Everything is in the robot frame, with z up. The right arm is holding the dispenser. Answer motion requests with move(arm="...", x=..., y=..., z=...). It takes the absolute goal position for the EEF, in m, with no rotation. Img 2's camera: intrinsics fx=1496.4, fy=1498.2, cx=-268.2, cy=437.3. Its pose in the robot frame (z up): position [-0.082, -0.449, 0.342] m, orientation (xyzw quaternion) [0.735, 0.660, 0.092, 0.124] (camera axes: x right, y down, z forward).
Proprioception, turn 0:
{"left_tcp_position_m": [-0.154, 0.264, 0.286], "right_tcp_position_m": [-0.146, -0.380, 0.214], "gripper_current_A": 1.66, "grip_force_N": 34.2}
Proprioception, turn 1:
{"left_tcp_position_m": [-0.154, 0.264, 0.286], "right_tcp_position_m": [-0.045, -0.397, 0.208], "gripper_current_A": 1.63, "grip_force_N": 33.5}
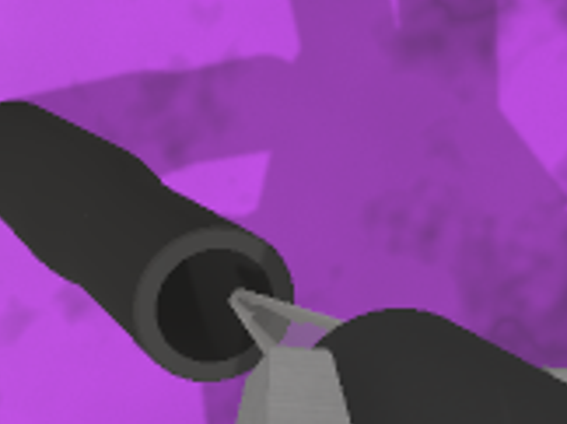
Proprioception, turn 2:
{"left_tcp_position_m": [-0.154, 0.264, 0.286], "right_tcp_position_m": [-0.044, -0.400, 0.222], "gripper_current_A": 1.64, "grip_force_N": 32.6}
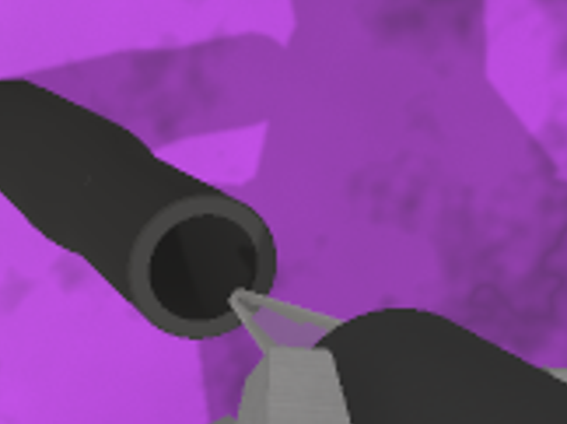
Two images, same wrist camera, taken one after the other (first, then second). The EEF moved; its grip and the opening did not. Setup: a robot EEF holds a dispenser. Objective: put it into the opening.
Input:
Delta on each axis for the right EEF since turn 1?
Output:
[0.001, -0.003, 0.014]
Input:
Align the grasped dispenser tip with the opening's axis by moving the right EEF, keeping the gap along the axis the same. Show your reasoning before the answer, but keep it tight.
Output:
Now at [-0.044, -0.400, 0.222]
Move by [-0.001, 0.000, 0.000]
x: -0.044 - 0.001 = -0.045
y: -0.400 + 0.000 = -0.400
z: 0.222 + 0.000 = 0.222
Answer: move(arm="right", x=-0.045, y=-0.400, z=0.222)
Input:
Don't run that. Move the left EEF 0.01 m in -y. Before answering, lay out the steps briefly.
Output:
Now at [-0.154, 0.264, 0.286]
Move by [0.000, -0.010, 0.000]
x: -0.154 + 0.000 = -0.154
y: 0.264 - 0.010 = 0.254
z: 0.286 + 0.000 = 0.286
Answer: move(arm="left", x=-0.154, y=0.254, z=0.286)
